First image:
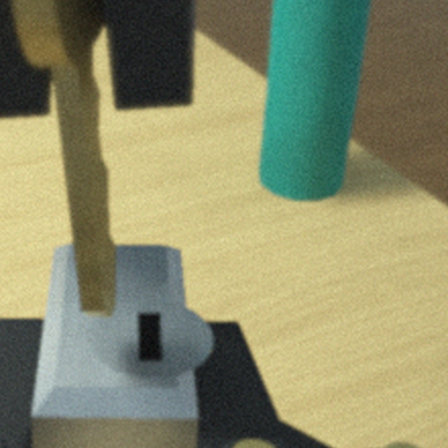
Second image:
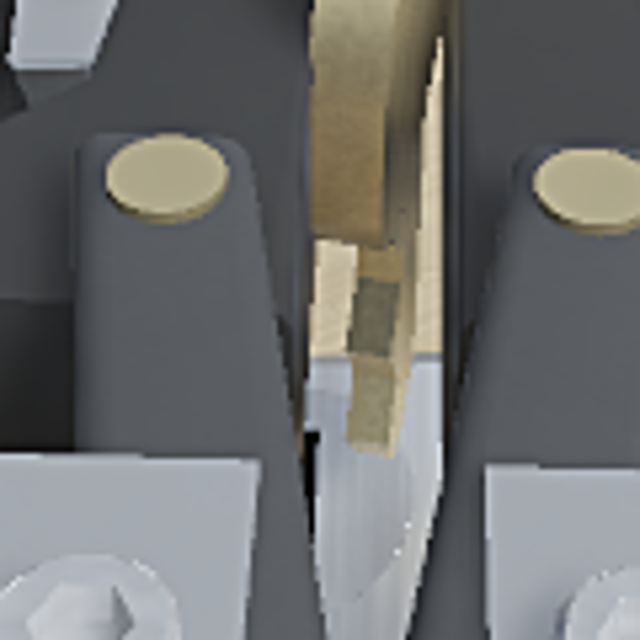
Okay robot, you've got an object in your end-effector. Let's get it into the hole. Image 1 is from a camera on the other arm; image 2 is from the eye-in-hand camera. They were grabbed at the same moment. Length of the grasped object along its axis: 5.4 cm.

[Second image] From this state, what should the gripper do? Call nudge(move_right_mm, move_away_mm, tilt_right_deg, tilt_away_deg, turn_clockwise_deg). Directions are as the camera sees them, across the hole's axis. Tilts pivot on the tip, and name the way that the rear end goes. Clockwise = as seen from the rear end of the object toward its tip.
nudge(-5.7, -0.2, -5, 2, -10)
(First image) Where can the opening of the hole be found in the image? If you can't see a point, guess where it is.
(149, 336)
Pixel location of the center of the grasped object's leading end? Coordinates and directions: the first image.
(102, 310)
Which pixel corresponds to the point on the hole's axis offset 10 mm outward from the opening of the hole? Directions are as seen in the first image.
(152, 265)
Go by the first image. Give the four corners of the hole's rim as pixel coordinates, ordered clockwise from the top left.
(137, 312), (160, 312), (163, 361), (138, 361)
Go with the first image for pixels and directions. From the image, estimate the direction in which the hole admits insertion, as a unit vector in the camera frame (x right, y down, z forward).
[-0.02, 0.88, 0.48]
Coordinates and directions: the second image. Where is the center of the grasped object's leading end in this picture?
(378, 434)
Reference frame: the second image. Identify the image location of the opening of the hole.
(292, 499)
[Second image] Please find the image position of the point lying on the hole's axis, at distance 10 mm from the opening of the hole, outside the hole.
(276, 407)
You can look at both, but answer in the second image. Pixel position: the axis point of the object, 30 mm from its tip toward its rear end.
(388, 128)
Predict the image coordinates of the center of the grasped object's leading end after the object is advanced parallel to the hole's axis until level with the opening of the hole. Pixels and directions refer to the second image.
(383, 476)
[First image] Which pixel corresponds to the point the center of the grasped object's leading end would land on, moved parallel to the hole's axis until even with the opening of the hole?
(102, 342)
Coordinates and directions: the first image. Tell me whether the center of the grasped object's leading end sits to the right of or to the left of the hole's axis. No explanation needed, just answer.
Left
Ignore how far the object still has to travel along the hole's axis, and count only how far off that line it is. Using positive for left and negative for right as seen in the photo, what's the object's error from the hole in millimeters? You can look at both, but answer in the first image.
+5.5 mm
